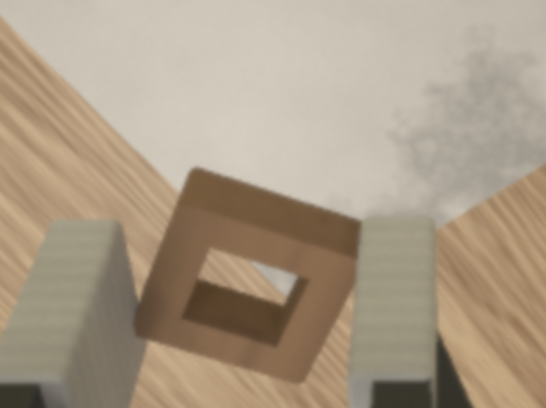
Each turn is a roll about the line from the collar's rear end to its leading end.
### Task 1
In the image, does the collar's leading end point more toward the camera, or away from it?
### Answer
away
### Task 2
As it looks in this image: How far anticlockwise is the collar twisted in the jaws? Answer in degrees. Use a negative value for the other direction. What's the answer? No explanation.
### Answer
-24.1
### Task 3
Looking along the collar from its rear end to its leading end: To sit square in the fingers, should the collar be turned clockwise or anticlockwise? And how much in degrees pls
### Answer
anticlockwise, 24.1°
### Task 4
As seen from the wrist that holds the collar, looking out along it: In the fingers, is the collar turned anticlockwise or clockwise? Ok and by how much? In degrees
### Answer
clockwise, 24.1°
